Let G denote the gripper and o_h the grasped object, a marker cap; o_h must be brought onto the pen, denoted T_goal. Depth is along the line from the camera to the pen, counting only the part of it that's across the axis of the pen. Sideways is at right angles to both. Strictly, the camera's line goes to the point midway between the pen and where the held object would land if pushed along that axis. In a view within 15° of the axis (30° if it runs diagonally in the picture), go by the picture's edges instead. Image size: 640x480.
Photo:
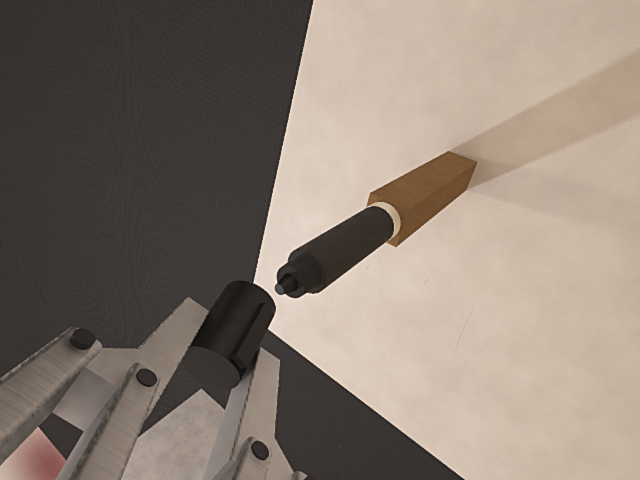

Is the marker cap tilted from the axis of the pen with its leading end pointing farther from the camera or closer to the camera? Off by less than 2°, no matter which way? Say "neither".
Farther
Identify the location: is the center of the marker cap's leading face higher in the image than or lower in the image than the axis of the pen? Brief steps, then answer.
Leading end at [250, 301], pen at [279, 289]
Gap along the axis ≈ 14.6 mm
Pushed straight on, it lands at [276, 283]
Its miss has a component of 6.3 px up in the image
Scale that way ≈ 2.67 px/mm
Offset = 6.3 / 2.67 = 2.4 mm
=> Higher
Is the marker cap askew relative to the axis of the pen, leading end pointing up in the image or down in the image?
Up
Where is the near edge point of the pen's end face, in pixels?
[282, 287]
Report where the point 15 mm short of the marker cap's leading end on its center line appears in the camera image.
[230, 333]
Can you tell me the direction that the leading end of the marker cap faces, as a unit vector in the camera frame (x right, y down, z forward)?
[0.29, -0.59, 0.75]
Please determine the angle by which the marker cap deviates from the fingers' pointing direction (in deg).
28
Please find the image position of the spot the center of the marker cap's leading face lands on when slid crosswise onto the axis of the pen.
[252, 307]
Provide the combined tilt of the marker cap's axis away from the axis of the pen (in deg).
21
